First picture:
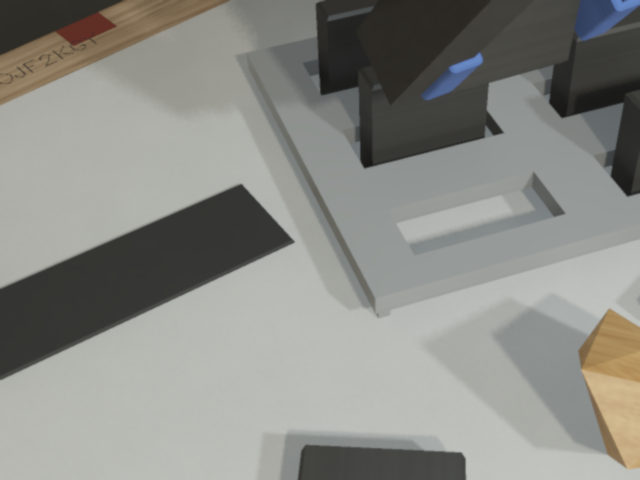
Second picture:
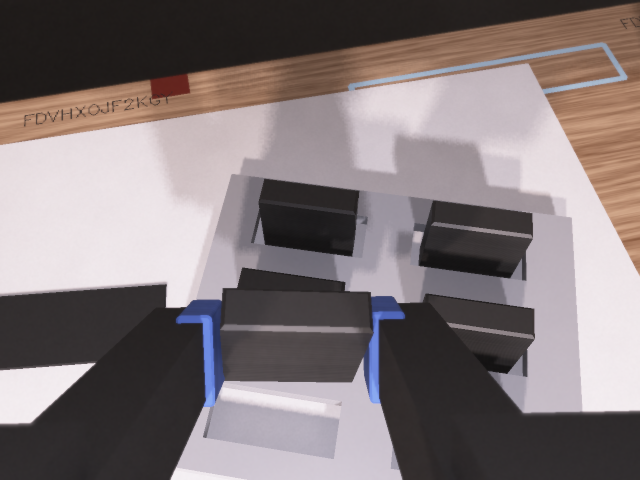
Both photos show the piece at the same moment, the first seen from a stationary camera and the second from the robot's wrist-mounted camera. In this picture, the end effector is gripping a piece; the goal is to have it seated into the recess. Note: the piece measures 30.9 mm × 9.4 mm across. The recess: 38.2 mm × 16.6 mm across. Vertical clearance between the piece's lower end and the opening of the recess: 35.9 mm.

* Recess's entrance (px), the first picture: [476, 211]
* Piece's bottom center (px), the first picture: [497, 69]
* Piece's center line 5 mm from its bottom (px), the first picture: [500, 49]
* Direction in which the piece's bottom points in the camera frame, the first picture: [-0.04, 0.77, 0.64]
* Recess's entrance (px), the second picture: [273, 419]
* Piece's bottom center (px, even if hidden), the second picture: [288, 364]
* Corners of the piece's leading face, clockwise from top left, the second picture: [229, 348], [346, 350], [347, 380], [227, 378]
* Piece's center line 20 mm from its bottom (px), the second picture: [293, 332]
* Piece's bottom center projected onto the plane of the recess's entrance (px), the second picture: [293, 404]
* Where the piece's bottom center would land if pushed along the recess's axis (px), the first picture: [487, 193]
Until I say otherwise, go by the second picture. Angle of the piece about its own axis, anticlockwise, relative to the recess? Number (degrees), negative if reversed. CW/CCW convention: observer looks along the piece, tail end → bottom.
+10.2
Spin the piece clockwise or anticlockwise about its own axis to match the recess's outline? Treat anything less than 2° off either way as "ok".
Clockwise
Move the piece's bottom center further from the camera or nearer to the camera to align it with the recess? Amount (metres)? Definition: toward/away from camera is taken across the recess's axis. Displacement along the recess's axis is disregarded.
0.0028 m nearer
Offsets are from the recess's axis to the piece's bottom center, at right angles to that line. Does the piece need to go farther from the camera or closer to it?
Closer to the camera, by 2.8 mm.
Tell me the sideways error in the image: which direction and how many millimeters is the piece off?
Right, 6.7 mm
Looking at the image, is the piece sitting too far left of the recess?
No
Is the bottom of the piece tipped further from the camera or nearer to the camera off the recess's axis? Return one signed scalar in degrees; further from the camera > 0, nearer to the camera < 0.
-0.1
